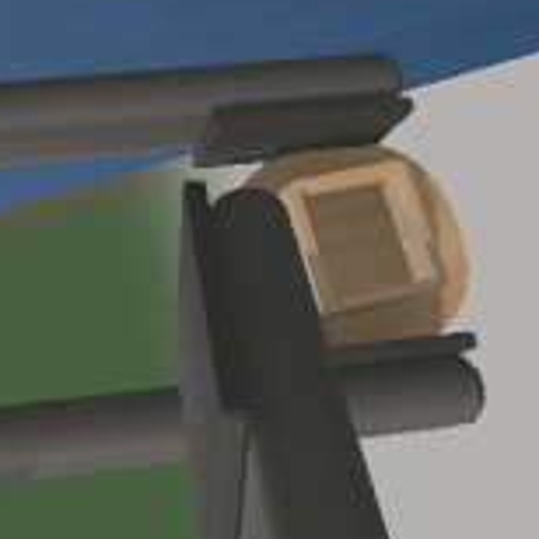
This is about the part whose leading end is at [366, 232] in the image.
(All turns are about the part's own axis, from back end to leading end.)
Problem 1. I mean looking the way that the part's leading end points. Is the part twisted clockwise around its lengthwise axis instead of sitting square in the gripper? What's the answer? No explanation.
Yes
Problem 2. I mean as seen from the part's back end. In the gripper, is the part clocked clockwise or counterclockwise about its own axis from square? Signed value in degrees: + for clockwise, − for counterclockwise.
6
